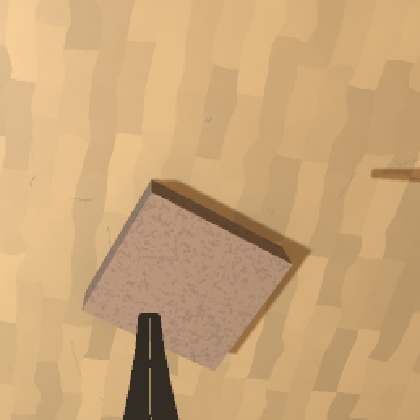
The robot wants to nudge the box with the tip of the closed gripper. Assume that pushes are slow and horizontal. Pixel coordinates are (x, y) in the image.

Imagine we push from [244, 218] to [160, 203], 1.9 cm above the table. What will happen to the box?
It slides, and turns counterclockwise by about 10° (seen from above).
